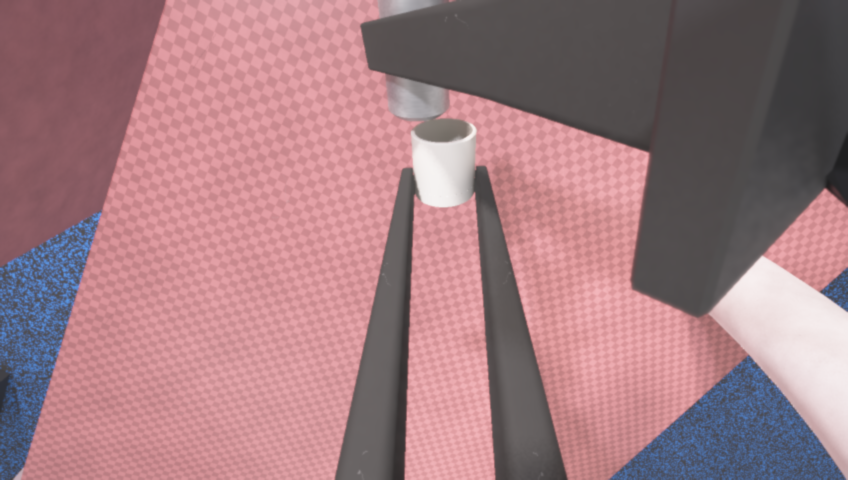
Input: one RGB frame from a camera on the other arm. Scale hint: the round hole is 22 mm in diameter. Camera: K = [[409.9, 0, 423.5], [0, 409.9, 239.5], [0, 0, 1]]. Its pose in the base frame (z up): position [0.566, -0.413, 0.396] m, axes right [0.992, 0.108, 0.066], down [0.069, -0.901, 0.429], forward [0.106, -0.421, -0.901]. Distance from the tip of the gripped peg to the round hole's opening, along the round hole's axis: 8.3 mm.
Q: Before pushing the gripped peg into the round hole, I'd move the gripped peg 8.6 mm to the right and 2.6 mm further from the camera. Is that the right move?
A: Yes. It's already straight, so go ahead.
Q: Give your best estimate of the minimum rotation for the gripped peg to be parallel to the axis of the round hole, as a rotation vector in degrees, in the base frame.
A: [0, 0, 0]
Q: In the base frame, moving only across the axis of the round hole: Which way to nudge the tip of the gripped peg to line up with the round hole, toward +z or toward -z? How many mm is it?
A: -z, 1.9 mm
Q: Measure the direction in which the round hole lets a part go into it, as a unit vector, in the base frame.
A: [0.16, -0.96, -0.21]
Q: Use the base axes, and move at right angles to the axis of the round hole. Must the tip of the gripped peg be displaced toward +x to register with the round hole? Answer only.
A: yes
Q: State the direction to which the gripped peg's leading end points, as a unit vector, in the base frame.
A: [0.16, -0.96, -0.21]
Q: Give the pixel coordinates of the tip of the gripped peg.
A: [419, 111]
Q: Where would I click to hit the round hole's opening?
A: [443, 130]
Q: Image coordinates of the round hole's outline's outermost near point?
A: [444, 142]
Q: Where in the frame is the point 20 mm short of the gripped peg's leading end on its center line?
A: [416, 52]
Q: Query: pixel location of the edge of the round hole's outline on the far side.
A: [442, 118]
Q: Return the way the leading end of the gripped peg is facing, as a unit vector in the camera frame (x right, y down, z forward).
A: [0.05, 0.79, 0.61]
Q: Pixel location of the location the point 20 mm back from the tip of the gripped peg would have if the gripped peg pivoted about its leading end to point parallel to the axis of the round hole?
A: [416, 52]
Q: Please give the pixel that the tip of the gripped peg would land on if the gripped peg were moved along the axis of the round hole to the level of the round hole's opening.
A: [420, 133]
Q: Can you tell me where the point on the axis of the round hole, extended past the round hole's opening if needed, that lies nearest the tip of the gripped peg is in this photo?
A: [443, 108]
